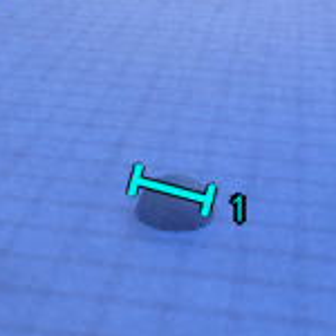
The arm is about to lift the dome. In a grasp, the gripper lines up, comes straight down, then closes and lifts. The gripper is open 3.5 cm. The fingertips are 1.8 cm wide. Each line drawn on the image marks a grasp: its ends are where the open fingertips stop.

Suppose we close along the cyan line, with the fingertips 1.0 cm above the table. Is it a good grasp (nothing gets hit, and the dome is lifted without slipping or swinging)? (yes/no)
no
